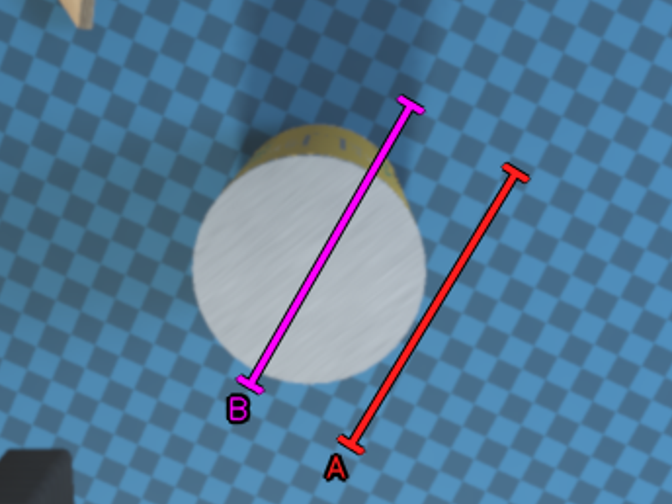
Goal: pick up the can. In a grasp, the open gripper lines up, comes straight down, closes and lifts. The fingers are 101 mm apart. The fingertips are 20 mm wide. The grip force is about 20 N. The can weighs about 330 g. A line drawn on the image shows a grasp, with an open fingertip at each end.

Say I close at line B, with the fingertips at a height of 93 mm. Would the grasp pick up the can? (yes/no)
yes
